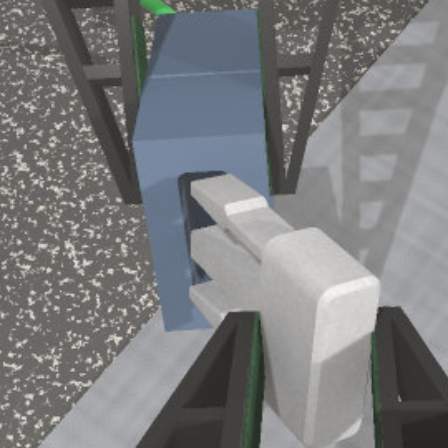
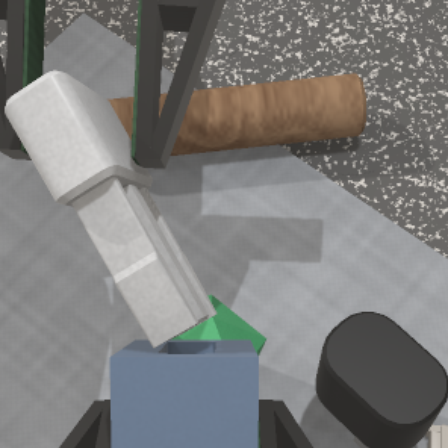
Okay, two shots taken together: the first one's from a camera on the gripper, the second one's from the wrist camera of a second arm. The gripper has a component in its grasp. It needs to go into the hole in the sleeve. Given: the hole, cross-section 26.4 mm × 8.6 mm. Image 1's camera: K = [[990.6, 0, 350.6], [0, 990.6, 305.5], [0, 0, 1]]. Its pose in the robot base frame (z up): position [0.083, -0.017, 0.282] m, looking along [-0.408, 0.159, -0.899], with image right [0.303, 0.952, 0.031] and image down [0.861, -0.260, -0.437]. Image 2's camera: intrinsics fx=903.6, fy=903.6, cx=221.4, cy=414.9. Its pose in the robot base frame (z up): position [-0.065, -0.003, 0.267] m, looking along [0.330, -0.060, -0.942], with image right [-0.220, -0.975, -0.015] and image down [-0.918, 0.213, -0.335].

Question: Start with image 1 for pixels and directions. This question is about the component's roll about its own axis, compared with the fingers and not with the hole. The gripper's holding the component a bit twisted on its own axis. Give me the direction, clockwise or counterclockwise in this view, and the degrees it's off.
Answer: Clockwise, 9°
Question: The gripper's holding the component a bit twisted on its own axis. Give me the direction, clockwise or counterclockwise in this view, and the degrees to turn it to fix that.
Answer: Counterclockwise, 9°
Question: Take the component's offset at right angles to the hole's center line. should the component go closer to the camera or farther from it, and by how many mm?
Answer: farther from the camera, 2.1 mm
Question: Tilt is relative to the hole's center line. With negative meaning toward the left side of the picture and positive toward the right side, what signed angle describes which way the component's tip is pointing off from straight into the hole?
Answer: -30°
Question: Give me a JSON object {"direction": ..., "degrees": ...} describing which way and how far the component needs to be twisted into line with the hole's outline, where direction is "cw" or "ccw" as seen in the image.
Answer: {"direction": "ccw", "degrees": 8}
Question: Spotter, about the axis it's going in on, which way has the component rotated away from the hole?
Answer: Clockwise
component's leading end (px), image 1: [210, 237]
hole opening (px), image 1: [211, 238]
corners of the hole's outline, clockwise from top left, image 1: [176, 173], [228, 170], [242, 298], [195, 301]
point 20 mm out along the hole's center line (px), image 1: [207, 306]
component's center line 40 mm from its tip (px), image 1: [340, 366]
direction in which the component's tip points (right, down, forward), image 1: [-0.56, -0.51, 0.65]
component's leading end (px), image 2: [187, 329]
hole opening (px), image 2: [189, 347]
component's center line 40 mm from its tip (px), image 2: [61, 107]
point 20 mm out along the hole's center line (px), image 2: [188, 222]
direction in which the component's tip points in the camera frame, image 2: [0.49, 0.87, 0.09]
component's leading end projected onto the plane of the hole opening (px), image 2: [187, 348]
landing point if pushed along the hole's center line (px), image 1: [210, 228]
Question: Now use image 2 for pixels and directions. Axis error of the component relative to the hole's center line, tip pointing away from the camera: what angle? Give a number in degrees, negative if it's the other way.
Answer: -4
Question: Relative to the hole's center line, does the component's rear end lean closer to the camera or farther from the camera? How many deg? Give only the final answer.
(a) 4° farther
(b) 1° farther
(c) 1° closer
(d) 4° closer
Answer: a
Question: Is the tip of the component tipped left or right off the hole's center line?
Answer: right
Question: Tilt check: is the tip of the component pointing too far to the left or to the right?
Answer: right
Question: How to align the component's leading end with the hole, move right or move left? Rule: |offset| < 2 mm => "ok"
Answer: ok
